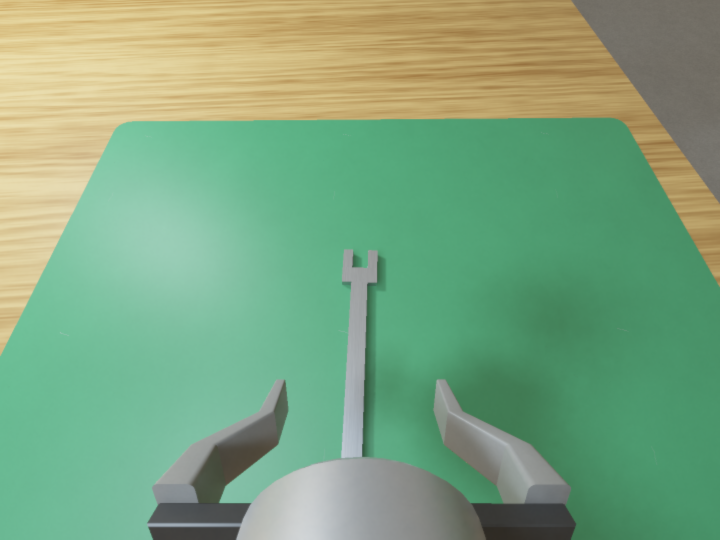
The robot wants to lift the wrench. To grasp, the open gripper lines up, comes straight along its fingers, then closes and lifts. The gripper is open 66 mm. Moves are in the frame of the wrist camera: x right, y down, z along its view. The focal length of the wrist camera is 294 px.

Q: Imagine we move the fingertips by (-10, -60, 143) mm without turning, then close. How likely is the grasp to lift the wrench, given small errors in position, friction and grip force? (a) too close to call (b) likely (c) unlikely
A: b

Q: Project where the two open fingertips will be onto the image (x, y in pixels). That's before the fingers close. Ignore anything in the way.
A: (314, 265) and (385, 265)

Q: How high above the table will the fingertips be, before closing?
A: 10 mm
